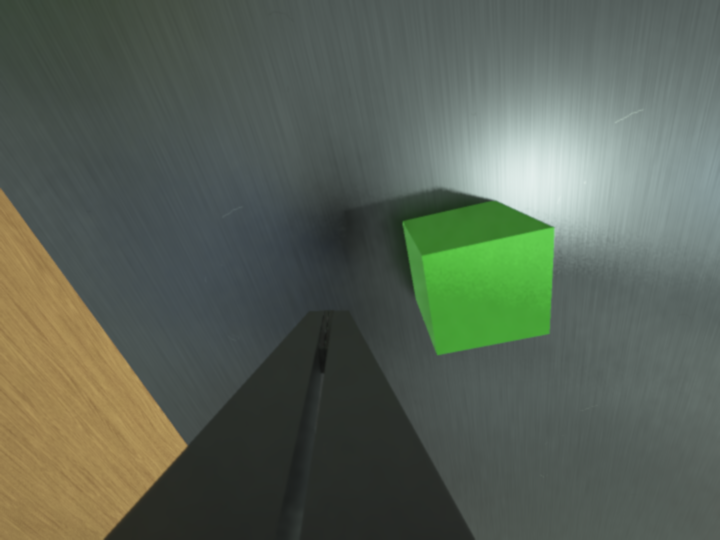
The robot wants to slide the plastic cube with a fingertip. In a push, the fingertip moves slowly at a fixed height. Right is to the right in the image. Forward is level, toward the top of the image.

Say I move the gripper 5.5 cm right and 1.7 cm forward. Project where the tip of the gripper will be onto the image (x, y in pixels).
[485, 278]

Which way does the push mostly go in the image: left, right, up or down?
right

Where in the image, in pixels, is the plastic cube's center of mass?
[468, 272]

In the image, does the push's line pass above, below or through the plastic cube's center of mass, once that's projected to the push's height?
Above it

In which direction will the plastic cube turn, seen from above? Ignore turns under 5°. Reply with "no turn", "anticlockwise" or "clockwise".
clockwise

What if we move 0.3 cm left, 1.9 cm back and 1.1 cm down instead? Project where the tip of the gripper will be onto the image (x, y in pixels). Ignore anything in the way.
[325, 344]

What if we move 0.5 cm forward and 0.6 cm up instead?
[327, 318]

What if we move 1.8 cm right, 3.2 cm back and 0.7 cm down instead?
[374, 373]

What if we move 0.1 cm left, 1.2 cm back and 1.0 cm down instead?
[329, 332]

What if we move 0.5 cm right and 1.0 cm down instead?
[343, 306]
